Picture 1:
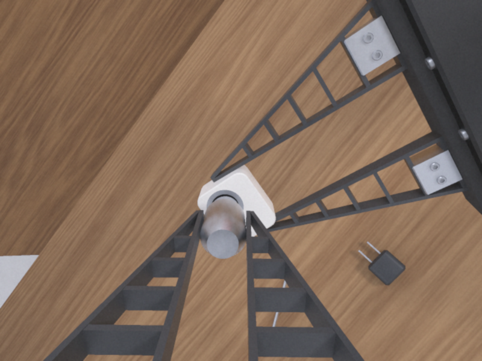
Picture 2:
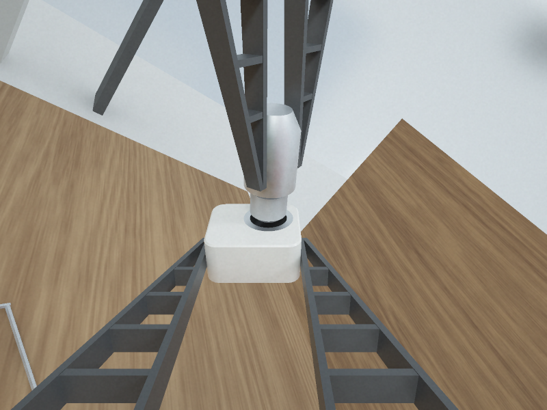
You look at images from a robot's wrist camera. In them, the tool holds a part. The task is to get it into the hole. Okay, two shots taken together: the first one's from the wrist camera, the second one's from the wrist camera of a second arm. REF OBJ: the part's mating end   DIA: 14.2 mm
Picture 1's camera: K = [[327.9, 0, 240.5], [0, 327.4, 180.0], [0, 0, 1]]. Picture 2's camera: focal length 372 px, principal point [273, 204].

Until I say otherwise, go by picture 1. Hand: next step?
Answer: Tilt the part's tail end 5 deg away from the camera, pivoting on its tip. Then push it straight in.
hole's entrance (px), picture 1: [225, 207]
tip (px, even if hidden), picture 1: [225, 208]
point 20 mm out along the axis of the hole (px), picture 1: [222, 224]
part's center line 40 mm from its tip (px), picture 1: [222, 241]
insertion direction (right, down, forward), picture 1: [0.01, -0.33, 0.94]
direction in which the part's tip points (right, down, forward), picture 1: [-0.02, -0.25, 0.97]
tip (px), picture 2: [267, 215]
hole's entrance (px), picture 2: [268, 217]
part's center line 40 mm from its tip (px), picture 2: [273, 116]
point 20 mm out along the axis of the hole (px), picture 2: [268, 171]
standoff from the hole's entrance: 1.2 mm
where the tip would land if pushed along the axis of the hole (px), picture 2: [268, 217]
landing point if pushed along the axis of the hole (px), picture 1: [225, 207]
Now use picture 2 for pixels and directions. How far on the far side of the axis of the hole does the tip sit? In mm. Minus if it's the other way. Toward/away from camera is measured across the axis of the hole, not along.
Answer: -0.1
